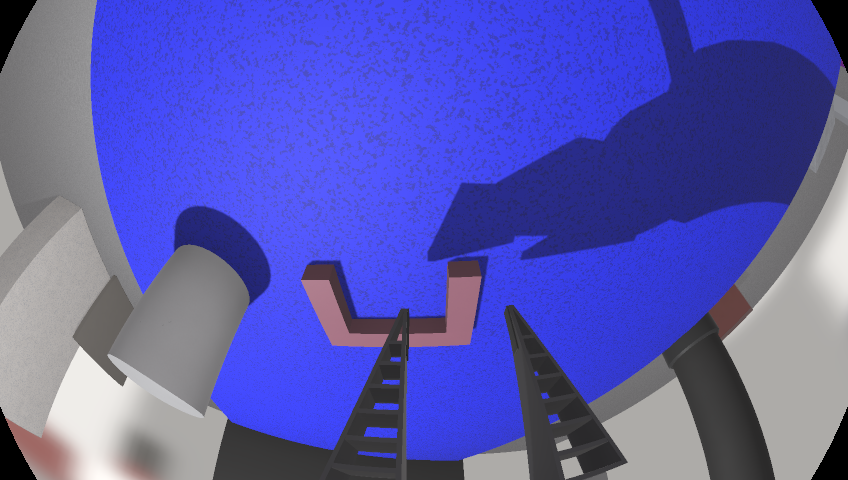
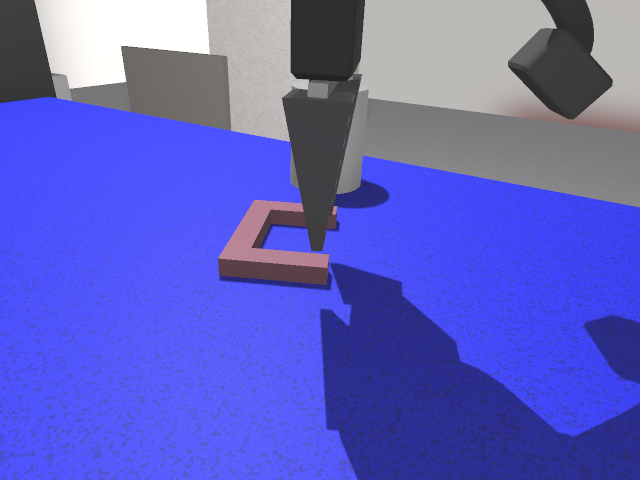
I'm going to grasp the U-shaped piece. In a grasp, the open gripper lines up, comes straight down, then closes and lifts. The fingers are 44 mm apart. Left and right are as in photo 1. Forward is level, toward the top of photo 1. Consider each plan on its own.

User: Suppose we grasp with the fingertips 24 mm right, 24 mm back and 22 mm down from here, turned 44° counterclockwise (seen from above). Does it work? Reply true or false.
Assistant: false

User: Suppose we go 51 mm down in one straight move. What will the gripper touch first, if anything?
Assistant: The table

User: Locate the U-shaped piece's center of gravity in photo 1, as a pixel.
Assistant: (396, 318)
